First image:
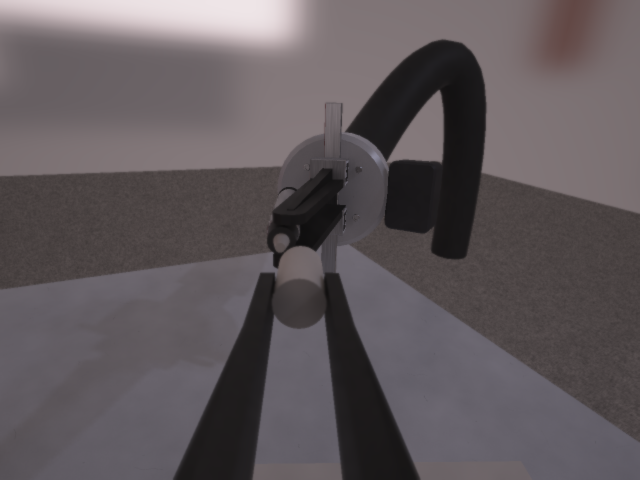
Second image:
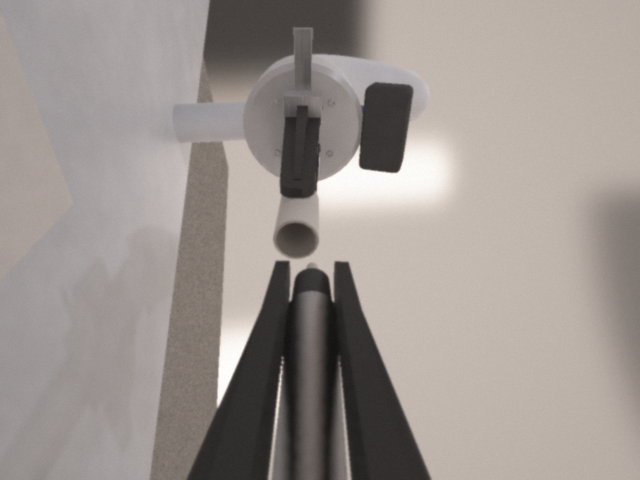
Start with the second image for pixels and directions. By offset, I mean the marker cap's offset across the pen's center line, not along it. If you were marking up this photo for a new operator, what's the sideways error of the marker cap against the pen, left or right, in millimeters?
Left, 6.1 mm

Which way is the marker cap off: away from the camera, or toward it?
toward
